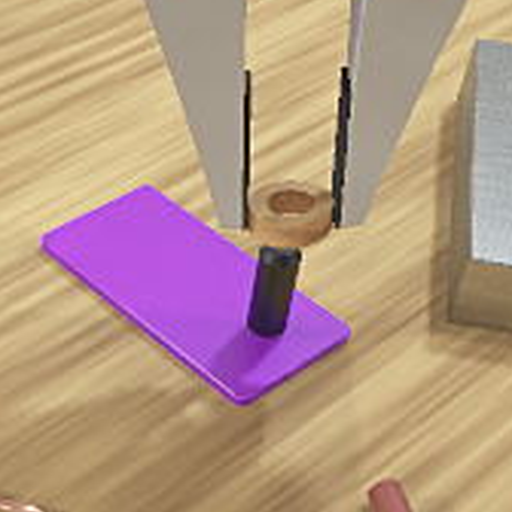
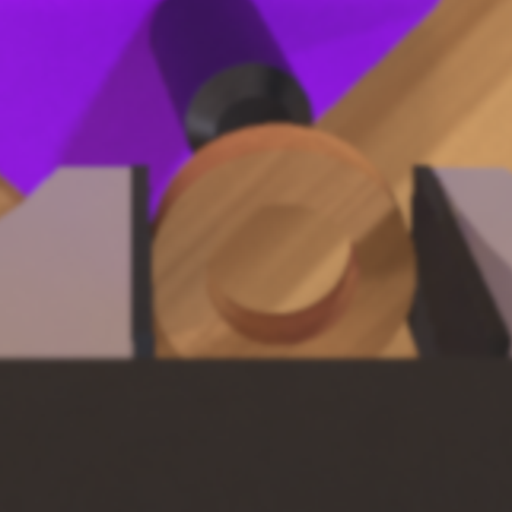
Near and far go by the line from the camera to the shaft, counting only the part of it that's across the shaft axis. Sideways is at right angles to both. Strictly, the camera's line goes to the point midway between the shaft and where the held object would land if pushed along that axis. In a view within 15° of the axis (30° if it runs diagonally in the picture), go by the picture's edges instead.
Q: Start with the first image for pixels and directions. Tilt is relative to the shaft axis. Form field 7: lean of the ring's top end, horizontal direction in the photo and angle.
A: Left, 7°
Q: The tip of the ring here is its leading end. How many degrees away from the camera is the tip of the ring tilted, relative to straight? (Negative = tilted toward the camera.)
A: -4°
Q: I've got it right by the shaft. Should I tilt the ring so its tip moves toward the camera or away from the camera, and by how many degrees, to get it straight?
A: Tip away from the camera, 4°
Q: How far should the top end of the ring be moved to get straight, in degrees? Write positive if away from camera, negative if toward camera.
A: -4°
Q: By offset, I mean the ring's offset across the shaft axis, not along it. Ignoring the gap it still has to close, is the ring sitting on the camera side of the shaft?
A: Yes
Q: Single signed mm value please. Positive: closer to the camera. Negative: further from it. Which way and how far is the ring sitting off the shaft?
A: 5
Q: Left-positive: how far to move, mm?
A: 1 mm
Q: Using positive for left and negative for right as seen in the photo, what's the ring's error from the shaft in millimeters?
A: -1 mm
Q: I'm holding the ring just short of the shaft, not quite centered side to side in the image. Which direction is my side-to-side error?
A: Rightward.
